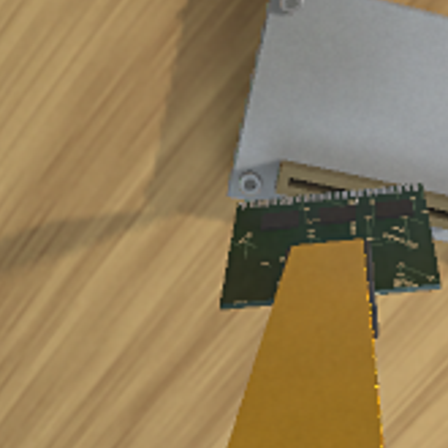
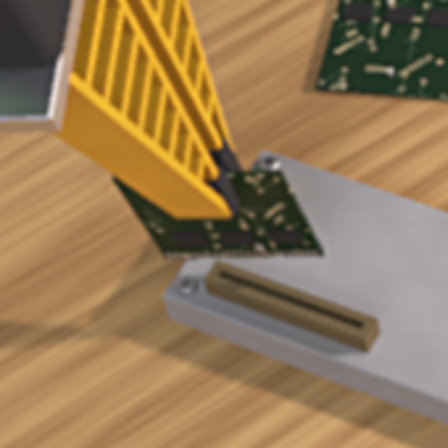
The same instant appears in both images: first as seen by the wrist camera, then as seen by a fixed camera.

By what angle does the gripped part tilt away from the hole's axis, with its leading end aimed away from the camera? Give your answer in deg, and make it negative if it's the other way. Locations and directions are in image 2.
+7
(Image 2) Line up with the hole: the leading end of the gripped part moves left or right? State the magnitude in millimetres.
Right, 10 mm
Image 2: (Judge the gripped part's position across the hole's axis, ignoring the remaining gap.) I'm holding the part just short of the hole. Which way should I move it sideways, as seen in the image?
Right.
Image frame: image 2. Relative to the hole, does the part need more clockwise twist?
Yes.
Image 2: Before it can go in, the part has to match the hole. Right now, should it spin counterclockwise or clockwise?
clockwise
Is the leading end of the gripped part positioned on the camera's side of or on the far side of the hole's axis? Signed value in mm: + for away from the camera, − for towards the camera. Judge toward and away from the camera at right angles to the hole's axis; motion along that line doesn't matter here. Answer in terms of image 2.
+11
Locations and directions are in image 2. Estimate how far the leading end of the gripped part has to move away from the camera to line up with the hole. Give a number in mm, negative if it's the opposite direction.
-11
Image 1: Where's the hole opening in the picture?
x=376, y=200
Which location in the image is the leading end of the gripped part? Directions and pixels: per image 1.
x=329, y=194
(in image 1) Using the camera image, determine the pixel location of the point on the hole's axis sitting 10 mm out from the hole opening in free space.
x=380, y=211
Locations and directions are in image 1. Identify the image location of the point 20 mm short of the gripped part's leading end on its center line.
x=329, y=233
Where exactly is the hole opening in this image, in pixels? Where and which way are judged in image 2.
x=289, y=298
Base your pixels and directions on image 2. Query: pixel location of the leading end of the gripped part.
x=244, y=255
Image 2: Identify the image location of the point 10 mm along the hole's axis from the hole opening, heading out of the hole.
x=284, y=278
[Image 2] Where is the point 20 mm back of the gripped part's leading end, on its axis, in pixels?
x=224, y=222
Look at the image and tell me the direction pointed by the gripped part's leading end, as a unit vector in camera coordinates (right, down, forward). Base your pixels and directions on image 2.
[0.20, 0.40, 0.90]
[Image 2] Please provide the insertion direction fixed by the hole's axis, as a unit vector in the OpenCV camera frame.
[0.09, 0.54, 0.83]
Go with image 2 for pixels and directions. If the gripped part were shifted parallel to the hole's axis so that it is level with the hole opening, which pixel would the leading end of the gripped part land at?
x=250, y=278
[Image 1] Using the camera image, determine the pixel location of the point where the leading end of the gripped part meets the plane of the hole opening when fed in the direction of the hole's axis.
x=326, y=182
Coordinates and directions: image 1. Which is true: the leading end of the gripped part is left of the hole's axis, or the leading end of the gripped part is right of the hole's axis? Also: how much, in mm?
Left, 11 mm
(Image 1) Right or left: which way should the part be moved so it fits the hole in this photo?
right
